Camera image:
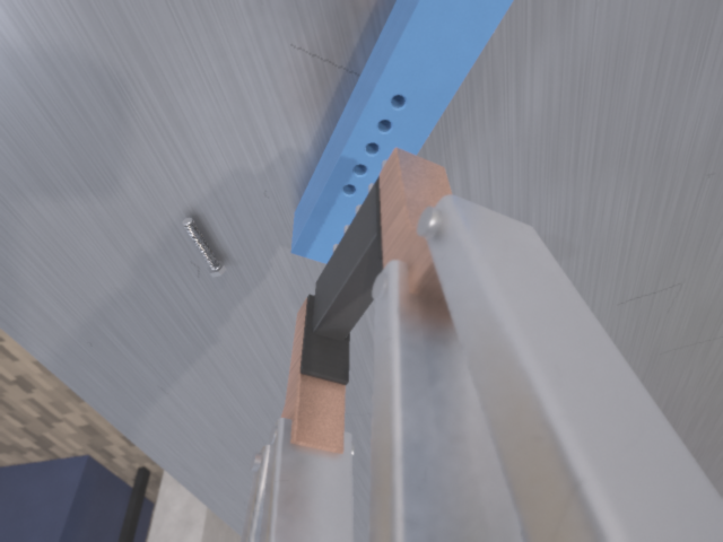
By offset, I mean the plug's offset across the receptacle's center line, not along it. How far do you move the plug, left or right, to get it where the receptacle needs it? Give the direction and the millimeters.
4.4 mm right
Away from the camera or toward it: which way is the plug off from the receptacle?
away
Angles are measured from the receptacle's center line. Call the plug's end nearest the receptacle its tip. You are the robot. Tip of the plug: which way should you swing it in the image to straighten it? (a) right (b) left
b
